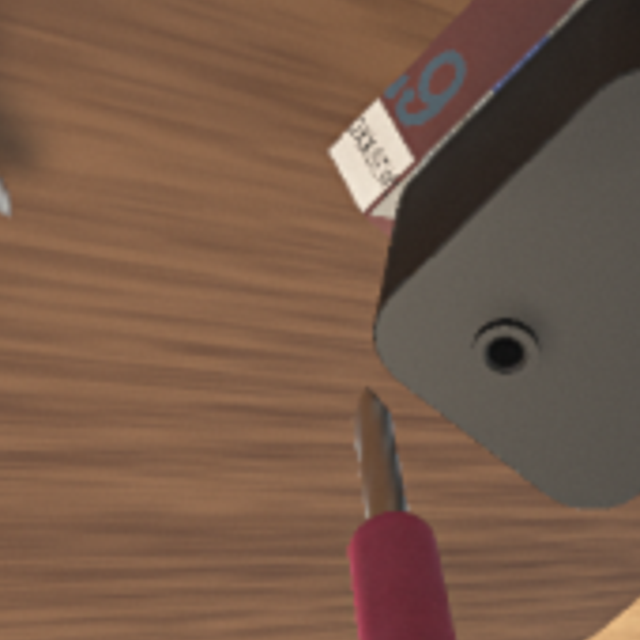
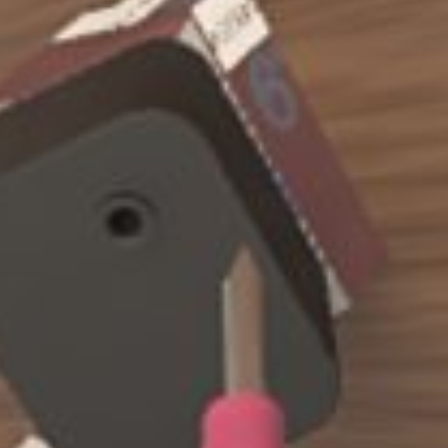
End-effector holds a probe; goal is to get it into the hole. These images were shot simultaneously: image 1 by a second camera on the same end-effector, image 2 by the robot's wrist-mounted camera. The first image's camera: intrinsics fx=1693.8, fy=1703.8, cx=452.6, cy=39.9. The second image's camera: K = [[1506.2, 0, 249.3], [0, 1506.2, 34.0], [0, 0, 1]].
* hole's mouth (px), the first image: (505, 355)
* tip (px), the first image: (367, 389)
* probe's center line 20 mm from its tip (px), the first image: (381, 479)
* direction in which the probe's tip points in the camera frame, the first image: [-0.13, -0.32, 0.94]
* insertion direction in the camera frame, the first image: [0.06, -0.38, 0.92]
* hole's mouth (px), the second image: (125, 225)
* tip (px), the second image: (244, 248)
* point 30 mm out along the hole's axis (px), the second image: (110, 318)
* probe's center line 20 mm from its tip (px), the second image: (244, 347)
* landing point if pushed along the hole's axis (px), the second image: (243, 164)
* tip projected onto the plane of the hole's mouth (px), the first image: (390, 268)
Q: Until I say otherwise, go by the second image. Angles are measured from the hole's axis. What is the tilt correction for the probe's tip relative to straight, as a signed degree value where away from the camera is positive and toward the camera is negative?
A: +12°
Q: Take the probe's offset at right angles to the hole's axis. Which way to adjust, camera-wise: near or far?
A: Far.
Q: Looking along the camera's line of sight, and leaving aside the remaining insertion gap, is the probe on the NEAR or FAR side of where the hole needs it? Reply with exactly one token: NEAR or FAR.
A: NEAR
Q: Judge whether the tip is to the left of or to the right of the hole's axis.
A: right
